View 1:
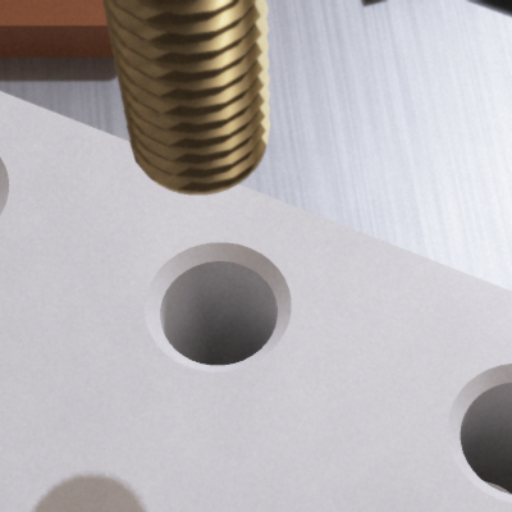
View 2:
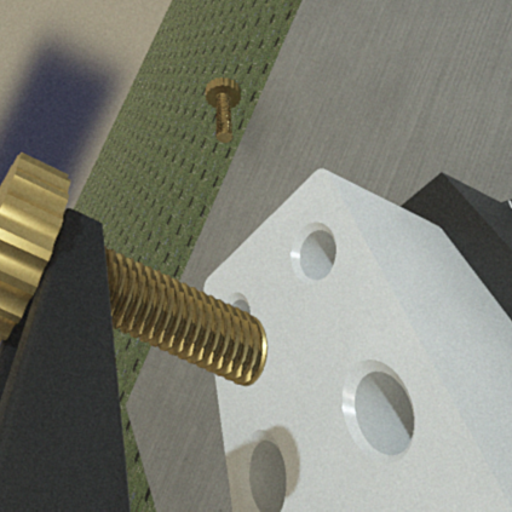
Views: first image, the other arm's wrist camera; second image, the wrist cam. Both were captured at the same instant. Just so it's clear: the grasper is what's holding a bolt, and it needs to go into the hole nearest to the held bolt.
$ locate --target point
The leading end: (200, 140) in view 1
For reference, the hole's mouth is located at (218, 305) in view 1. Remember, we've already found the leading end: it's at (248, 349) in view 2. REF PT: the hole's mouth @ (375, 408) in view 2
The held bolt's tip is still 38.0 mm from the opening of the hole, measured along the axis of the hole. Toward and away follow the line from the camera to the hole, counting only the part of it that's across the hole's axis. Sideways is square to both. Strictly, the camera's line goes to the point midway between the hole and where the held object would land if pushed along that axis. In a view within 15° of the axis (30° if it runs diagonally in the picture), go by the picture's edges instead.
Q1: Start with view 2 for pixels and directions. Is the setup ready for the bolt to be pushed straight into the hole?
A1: Yes. It's lined up and straight, so slide it straight in.
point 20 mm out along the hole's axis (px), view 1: (209, 228)
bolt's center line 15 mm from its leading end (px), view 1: (190, 48)
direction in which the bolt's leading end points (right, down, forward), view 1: [0.03, 0.35, 0.94]
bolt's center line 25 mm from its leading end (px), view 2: (160, 309)
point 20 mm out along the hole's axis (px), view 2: (309, 378)
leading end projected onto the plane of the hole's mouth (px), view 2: (375, 407)
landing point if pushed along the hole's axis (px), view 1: (218, 305)
